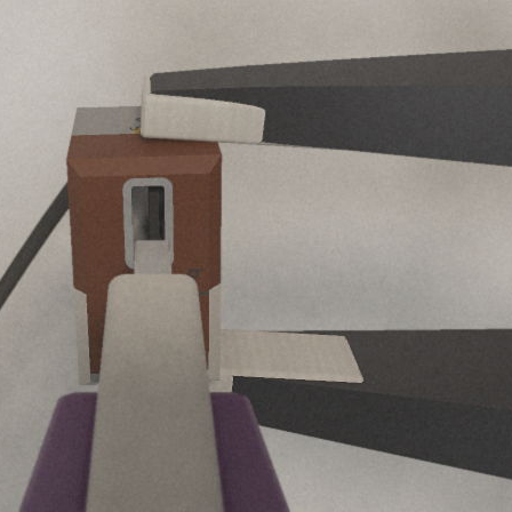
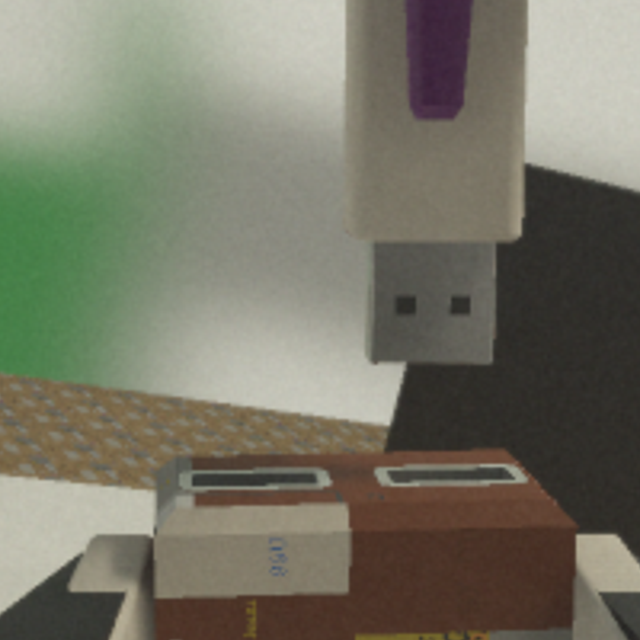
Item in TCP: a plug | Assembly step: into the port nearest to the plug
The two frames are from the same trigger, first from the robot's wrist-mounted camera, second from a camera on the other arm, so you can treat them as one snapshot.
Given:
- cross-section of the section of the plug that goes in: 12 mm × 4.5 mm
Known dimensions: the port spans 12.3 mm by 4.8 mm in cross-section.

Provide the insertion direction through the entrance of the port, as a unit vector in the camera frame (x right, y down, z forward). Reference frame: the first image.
[-0.03, -0.30, 0.95]
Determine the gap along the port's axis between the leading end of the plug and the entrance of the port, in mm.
12
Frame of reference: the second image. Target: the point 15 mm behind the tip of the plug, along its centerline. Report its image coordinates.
(431, 206)
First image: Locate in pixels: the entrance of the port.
(148, 224)
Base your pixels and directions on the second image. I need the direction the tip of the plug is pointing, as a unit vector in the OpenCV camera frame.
[-0.01, 0.99, 0.13]
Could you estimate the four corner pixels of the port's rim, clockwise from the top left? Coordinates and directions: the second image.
(384, 470), (505, 467), (516, 480), (392, 483)
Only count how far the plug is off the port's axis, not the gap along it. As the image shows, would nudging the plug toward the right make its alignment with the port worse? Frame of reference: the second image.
No
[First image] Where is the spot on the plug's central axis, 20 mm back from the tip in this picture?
(153, 377)
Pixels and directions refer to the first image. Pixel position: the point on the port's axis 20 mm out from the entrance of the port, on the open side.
(153, 299)
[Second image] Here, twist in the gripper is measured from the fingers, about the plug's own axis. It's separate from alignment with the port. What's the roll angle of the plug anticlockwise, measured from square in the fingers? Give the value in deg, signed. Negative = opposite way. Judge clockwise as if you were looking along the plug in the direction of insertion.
0
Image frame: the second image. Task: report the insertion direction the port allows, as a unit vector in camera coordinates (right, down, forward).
[0.00, 0.99, 0.16]
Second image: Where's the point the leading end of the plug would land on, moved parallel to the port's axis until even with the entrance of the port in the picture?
(426, 476)
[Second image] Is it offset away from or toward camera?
Toward
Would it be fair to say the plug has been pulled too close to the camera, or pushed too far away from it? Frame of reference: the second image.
pulled
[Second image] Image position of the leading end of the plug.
(428, 360)
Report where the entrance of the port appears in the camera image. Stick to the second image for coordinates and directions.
(449, 475)
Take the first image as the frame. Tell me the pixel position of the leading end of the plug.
(152, 280)
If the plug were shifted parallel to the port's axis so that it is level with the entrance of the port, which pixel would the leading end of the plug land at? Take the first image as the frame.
(150, 239)
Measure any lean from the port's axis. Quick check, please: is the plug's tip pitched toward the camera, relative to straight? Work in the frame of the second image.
Yes
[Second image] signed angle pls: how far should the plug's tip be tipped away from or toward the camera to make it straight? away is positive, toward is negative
+2°
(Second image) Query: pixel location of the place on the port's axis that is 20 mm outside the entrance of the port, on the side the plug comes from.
(453, 274)
